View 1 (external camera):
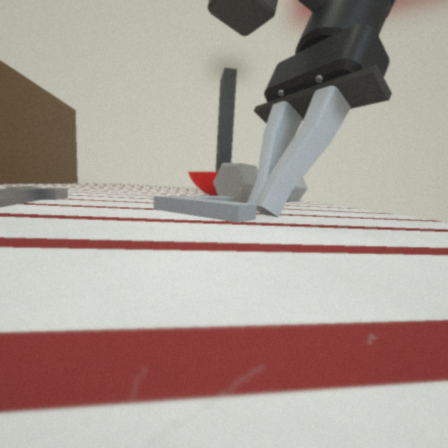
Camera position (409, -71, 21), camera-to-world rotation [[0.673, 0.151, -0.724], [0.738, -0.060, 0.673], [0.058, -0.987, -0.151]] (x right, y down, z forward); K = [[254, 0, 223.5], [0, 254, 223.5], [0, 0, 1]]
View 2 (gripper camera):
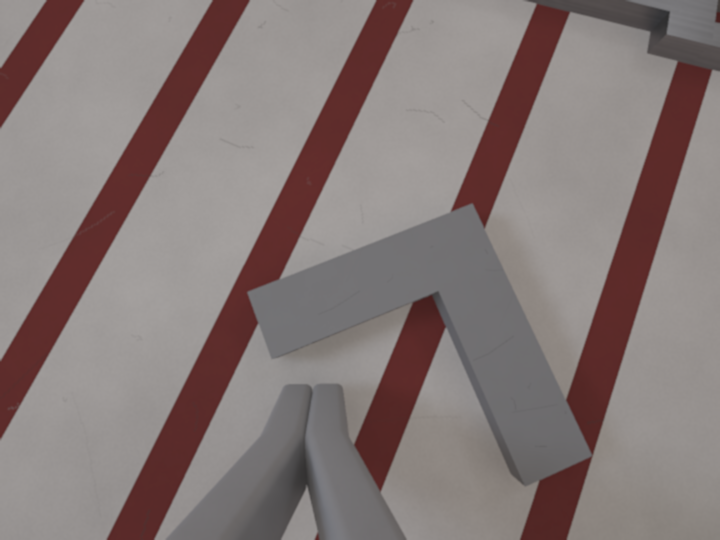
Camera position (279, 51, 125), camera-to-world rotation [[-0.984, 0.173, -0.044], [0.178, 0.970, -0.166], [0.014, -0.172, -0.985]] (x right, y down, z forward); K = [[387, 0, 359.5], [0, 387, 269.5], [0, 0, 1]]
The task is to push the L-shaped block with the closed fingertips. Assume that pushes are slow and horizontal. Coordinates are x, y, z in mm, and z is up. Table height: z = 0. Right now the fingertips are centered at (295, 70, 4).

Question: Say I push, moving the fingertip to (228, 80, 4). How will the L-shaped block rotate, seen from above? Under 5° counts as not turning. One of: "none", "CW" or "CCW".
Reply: CCW
